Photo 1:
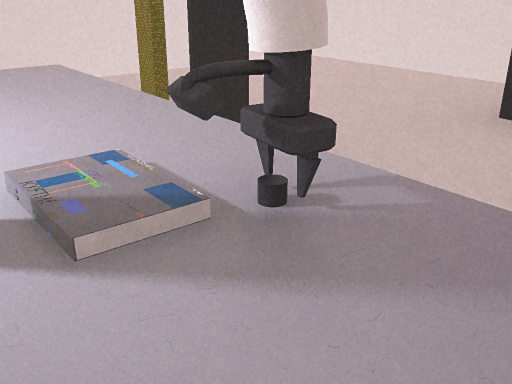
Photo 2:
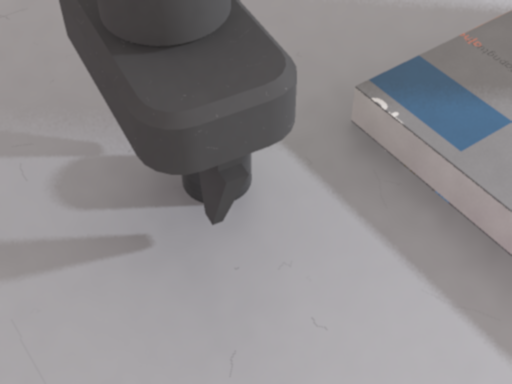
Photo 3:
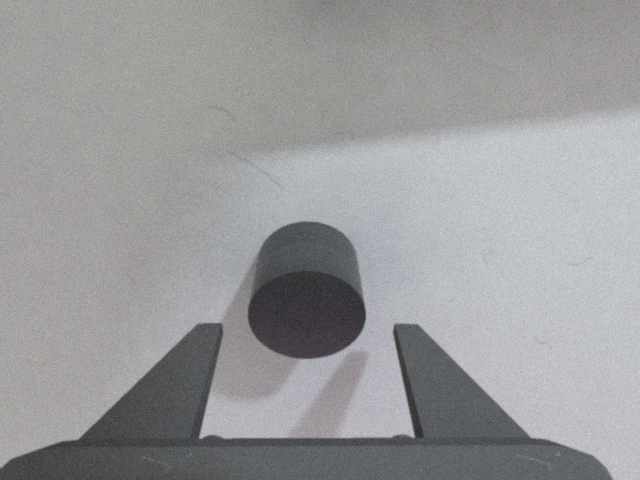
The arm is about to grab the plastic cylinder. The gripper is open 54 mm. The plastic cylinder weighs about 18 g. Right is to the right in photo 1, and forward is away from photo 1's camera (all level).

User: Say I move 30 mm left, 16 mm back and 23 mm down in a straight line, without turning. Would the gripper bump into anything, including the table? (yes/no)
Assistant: yes
